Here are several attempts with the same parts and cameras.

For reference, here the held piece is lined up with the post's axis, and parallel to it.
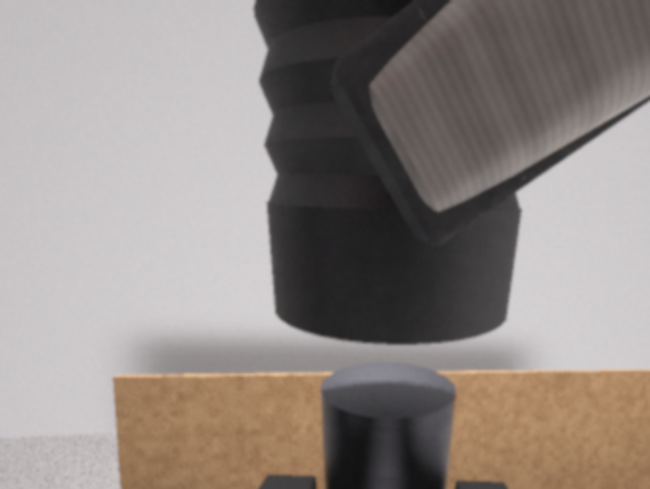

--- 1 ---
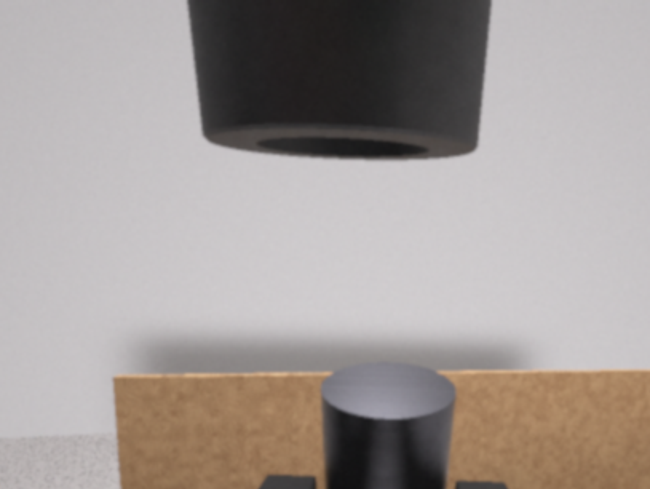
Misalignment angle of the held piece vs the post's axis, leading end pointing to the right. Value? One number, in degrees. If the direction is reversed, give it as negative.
0
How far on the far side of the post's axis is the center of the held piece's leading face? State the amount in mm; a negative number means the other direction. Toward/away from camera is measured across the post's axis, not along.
-0.4
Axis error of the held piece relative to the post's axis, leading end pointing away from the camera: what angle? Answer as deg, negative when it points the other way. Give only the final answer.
-2
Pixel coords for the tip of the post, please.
[388, 386]

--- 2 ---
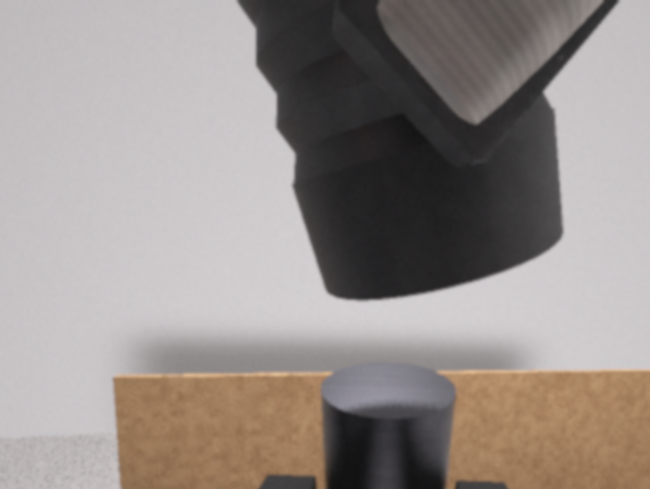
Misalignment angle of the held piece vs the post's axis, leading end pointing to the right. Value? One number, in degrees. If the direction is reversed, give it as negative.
16
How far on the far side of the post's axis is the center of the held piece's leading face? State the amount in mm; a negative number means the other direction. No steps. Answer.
1.1
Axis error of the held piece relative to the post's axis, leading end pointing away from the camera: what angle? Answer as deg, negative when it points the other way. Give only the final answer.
4
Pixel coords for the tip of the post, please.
[388, 386]

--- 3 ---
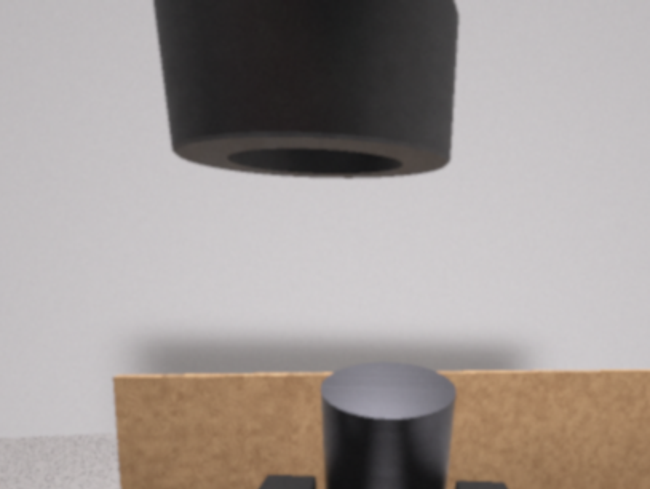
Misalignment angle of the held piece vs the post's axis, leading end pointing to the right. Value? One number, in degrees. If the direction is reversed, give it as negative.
0
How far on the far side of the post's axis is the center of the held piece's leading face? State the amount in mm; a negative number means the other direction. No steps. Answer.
-1.1
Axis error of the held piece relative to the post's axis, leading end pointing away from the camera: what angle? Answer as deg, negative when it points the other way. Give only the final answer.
-5
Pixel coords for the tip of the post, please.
[388, 386]

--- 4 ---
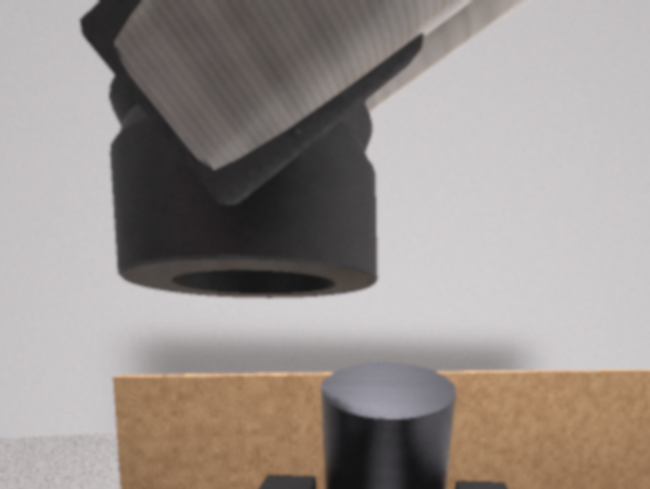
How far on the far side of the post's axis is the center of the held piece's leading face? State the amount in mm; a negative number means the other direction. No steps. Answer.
-0.1
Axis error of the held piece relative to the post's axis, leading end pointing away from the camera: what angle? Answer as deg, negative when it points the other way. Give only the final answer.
-20
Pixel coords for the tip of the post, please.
[388, 386]

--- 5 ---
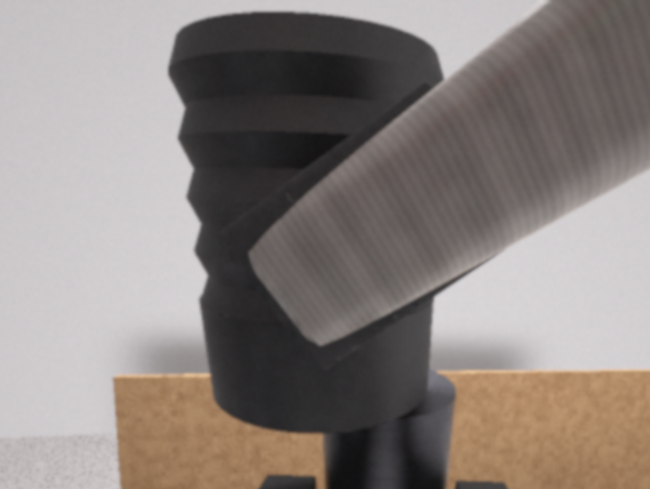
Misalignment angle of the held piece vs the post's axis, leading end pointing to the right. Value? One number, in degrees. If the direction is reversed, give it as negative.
0
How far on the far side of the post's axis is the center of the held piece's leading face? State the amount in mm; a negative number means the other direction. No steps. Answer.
1.1
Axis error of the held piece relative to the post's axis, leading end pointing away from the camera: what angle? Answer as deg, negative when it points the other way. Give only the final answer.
0
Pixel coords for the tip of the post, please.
[388, 386]

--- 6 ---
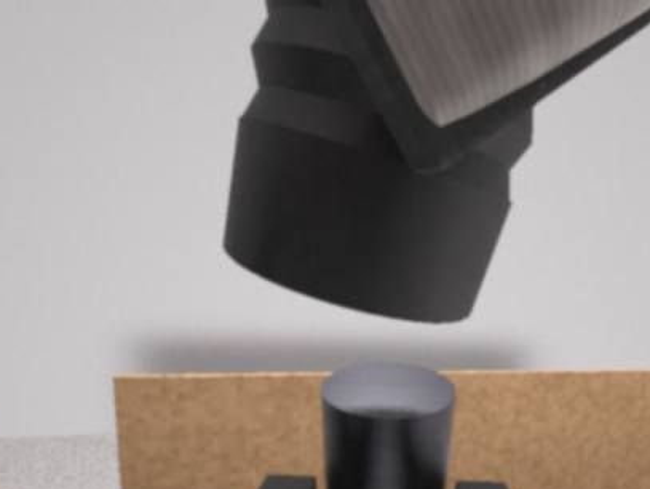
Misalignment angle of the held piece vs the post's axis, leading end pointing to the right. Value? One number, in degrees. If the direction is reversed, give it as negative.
-14
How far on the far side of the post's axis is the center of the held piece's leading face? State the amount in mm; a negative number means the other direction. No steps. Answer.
-3.0
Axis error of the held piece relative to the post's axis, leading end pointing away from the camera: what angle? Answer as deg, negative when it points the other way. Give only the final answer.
1
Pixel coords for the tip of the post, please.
[388, 386]

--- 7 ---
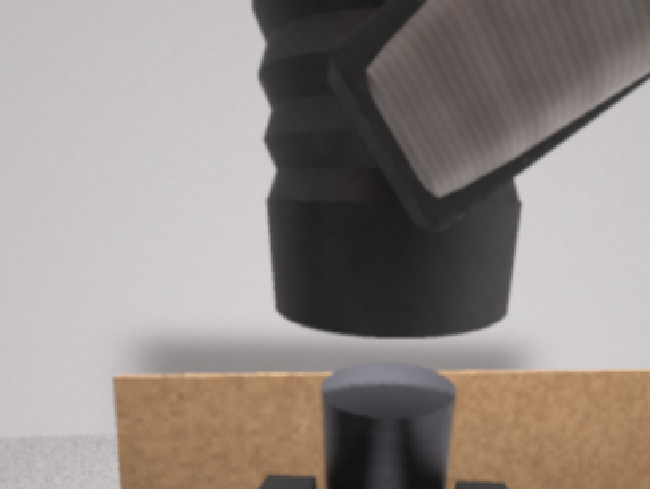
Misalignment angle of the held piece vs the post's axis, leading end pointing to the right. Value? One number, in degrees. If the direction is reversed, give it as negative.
0
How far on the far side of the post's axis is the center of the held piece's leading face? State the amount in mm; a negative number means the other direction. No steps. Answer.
0.1
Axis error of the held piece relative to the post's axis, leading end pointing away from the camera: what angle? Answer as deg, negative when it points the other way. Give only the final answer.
0
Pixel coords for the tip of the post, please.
[388, 386]
